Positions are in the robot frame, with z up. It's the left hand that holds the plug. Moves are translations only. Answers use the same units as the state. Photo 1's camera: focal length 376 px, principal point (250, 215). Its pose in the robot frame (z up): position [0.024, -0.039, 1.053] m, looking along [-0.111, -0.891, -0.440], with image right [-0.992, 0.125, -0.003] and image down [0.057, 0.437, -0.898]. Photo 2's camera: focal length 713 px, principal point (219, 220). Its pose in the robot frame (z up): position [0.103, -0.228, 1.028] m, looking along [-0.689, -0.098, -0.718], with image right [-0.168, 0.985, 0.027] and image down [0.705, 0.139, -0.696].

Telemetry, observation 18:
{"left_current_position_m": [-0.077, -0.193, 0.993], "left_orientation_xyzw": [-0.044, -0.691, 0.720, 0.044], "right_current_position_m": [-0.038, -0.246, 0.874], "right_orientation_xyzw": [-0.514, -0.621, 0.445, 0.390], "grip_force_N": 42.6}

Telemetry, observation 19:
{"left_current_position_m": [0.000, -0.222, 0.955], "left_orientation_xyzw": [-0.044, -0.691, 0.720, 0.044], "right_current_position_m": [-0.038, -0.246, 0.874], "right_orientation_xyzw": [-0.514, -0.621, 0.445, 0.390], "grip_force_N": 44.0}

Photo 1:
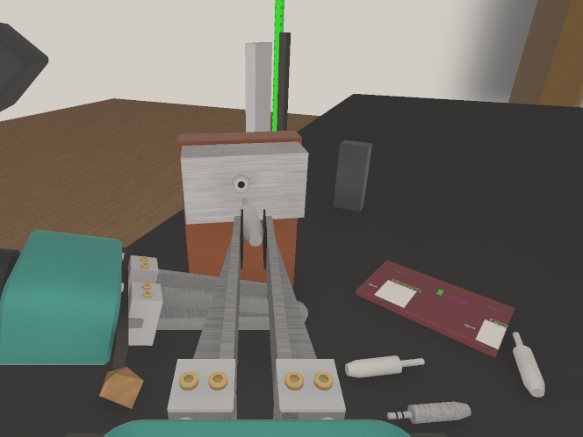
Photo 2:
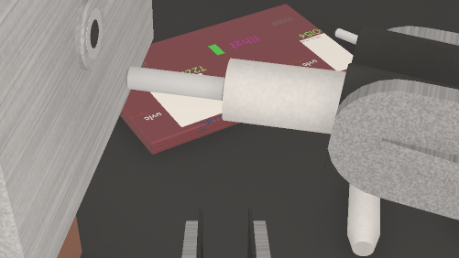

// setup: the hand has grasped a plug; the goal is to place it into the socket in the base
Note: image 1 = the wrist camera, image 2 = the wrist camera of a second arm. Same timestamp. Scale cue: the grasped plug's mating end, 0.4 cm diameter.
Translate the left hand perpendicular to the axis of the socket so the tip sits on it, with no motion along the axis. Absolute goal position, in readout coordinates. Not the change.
[0.002, -0.222, 0.964]
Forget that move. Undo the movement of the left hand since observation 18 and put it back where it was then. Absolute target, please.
[-0.077, -0.193, 0.993]
